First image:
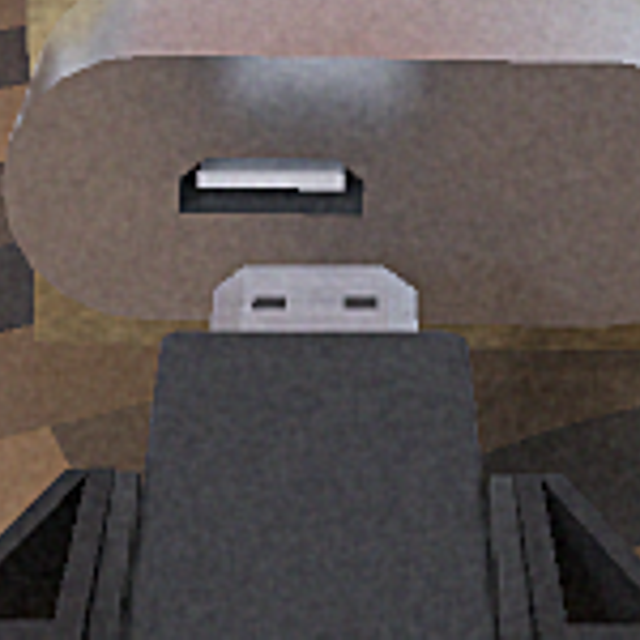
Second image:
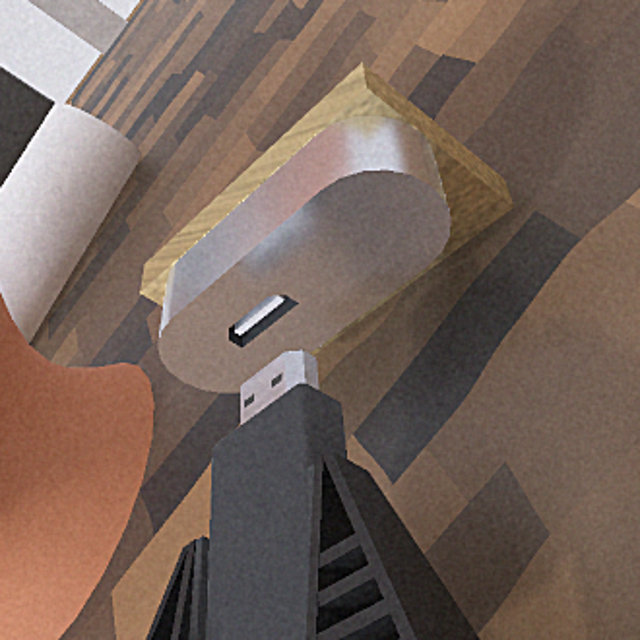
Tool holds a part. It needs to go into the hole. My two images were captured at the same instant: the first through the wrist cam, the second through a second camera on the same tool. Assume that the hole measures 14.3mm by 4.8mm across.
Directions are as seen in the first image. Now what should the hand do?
Move the part 3.6 mm left. Then guide it straight in.
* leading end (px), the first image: (314, 292)
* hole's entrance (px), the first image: (271, 186)
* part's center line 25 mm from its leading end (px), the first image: (311, 564)
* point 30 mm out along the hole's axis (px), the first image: (252, 450)
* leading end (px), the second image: (273, 374)
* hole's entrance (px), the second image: (259, 319)
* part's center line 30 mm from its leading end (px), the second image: (280, 568)
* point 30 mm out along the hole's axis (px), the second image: (256, 480)
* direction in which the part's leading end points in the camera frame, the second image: [-0.03, -0.61, 0.79]
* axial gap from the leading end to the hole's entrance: 13.7 mm
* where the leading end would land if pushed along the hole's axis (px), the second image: (273, 308)
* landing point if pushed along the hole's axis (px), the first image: (317, 186)

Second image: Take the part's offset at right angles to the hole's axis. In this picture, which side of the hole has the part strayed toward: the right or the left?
It has strayed toward the right.

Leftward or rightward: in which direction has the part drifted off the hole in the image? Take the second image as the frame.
Rightward
